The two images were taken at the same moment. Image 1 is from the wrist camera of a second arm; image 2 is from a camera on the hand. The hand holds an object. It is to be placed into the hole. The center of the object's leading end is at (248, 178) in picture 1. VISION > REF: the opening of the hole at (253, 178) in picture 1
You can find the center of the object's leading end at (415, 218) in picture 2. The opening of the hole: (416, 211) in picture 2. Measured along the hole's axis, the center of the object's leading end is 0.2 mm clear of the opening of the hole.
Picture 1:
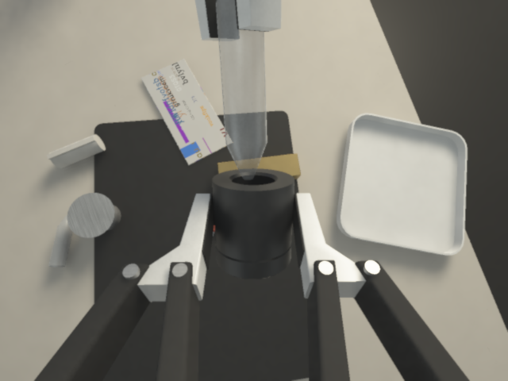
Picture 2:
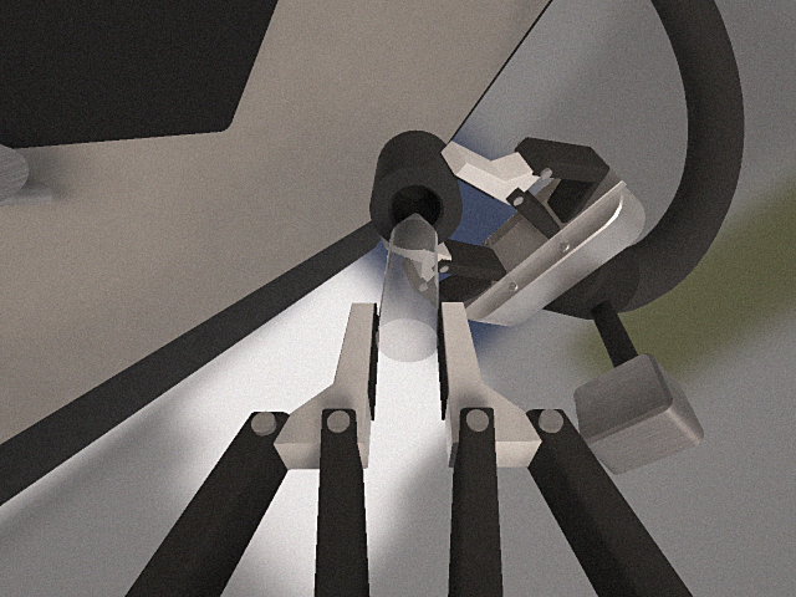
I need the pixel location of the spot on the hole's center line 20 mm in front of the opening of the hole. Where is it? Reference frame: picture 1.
(253, 130)
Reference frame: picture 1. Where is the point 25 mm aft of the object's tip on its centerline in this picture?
(245, 116)
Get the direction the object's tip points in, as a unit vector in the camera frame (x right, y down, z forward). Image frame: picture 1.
[0.03, 0.96, 0.29]
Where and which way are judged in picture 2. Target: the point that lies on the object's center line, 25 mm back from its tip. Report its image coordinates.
(412, 256)
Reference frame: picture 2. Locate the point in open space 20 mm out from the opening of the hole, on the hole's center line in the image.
(416, 239)
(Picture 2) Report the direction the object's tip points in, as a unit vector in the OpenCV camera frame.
[0.04, -0.65, 0.76]
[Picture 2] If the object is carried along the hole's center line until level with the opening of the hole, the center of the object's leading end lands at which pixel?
(415, 217)
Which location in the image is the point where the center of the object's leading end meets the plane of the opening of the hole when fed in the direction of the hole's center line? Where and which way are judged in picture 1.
(248, 179)
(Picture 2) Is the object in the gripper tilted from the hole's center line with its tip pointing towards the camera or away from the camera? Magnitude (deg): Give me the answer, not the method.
1° towards
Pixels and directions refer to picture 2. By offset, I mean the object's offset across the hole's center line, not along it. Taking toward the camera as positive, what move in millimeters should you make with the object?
2.8 mm
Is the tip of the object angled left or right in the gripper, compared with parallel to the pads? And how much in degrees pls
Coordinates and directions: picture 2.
3° right
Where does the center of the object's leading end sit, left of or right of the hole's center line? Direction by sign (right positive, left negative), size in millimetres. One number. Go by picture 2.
-0.1
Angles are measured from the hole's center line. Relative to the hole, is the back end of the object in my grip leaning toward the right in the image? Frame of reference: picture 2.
No
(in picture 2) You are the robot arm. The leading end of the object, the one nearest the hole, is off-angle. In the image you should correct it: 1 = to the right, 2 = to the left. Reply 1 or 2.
2
